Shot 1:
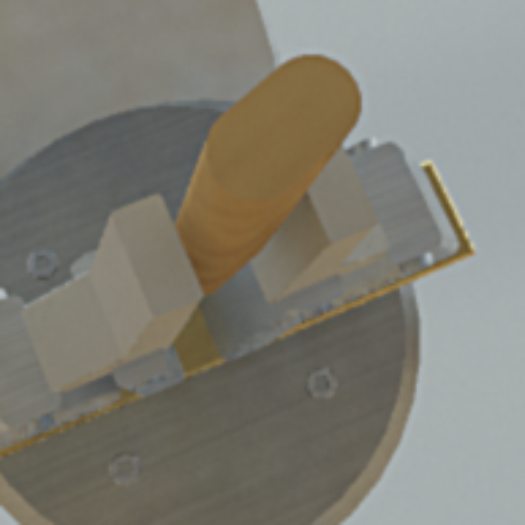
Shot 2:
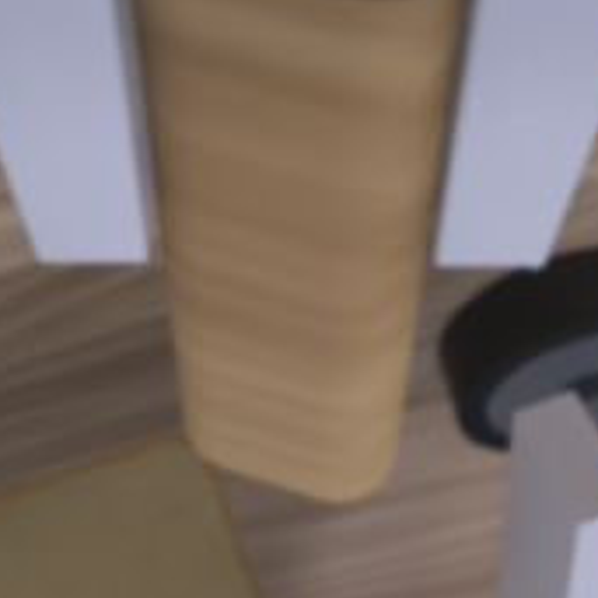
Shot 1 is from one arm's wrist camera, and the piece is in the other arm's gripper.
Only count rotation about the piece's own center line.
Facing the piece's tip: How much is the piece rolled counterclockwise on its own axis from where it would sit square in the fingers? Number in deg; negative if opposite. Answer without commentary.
+19
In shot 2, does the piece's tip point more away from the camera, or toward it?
away
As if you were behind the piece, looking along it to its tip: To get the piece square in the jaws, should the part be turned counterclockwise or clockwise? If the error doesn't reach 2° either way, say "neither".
counterclockwise
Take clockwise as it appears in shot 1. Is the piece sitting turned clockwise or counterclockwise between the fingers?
counterclockwise
